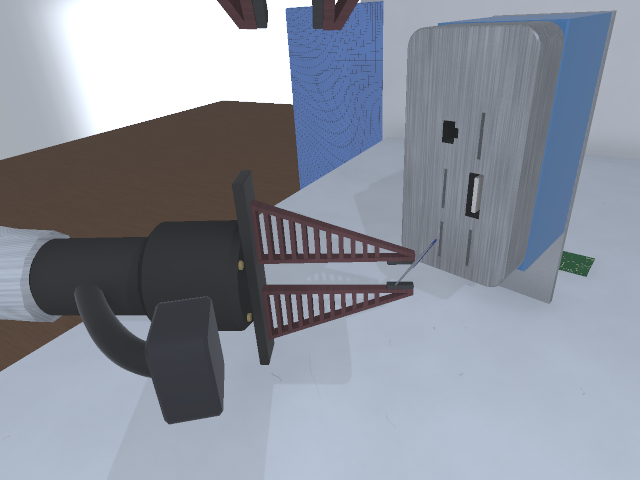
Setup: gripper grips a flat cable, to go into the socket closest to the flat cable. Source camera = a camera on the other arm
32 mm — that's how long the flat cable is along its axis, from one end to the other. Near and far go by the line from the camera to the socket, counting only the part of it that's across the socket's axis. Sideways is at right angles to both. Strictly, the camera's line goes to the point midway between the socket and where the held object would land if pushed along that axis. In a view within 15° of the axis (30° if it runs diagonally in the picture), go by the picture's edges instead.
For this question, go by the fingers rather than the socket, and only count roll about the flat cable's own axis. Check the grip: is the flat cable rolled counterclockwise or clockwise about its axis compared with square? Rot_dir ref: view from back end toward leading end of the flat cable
Clockwise
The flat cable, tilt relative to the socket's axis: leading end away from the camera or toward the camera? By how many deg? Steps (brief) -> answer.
Leading end at [428, 249]
30 mm back along its center line: [406, 271]
If it were straight, that would be at [399, 269]
The difference has a component of 4.1 px toward the camera
At about 1.28 px/mm, that's 4.1 / 1.28 = 3.2 mm
Its back end leans asin(3.2 / 30) = 6° that way, so its leading end points away from the camera
=> Away, 6 degrees
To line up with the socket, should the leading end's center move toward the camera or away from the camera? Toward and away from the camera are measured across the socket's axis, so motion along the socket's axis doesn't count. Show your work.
Leading end at [428, 249], socket at [440, 239]
Gap along the axis ≈ 8.7 mm
Pushed straight in, it lands at [436, 243]
Its miss has a component of 5.6 px away from the camera
Scale that way ≈ 1.29 px/mm
Offset = 5.6 / 1.29 = 4.3 mm
=> Toward
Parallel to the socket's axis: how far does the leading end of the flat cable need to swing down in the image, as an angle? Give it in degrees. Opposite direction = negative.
6
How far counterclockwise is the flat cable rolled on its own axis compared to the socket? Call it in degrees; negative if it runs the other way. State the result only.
-31
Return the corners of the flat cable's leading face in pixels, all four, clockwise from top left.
[438, 235], [440, 237], [419, 261], [418, 260]
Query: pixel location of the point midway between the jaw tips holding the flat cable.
[413, 273]
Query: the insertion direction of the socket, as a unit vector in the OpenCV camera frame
[0.70, -0.36, 0.62]
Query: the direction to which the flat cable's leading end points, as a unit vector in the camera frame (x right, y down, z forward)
[0.58, -0.40, 0.71]
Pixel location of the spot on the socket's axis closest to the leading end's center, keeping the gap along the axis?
[432, 244]
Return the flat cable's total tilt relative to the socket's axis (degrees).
9 degrees
